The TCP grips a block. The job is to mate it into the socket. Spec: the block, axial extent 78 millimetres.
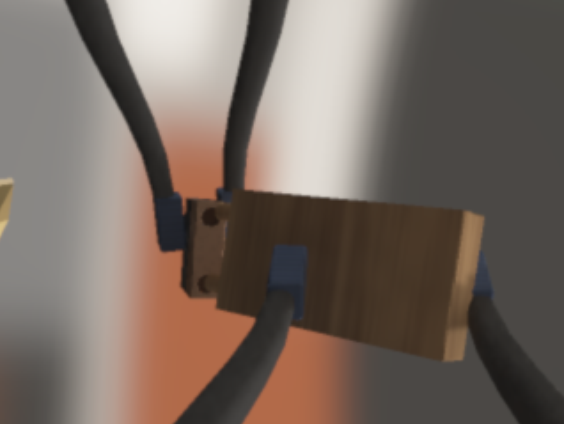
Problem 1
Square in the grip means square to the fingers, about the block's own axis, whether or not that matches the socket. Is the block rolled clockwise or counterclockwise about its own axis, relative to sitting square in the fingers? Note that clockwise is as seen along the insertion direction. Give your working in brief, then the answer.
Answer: Across its tip, its midline runs from [208, 290] to [221, 202]
Square in the fingers, that would run from [215, 290] to [214, 202]
So it's rolled about 12° clockwise
So: clockwise
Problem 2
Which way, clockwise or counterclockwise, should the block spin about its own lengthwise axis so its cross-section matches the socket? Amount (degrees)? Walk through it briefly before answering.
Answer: Across its tip, its midline runs from [208, 290] to [221, 202]
Matched to the socket, that would run from [212, 290] to [217, 202]
So it's rolled about 6° clockwise
So: 6 deg counterclockwise
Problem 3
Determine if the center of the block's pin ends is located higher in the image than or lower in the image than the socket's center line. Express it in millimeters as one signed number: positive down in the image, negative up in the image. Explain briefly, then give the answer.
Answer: Tip at [214, 246], socket at [208, 250]
Gap along the axis ≈ 13.5 mm
Pushed straight in, it lands at [207, 241]
Its miss has a component of 9.0 px up in the image
Scale that way ≈ 3.34 px/mm
Offset = 9.0 / 3.34 = 2.7 mm
So: -2.7
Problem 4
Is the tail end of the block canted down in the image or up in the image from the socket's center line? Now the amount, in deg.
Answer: 3 deg down
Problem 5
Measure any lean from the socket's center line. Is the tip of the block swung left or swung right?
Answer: It's swung left.
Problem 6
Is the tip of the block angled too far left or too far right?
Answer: Too far left
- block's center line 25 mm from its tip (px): [282, 257]
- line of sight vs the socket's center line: 11 deg
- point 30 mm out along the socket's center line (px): [227, 263]
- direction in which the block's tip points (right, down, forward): [-0.81, -0.12, 0.57]
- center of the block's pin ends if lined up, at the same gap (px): [216, 256]
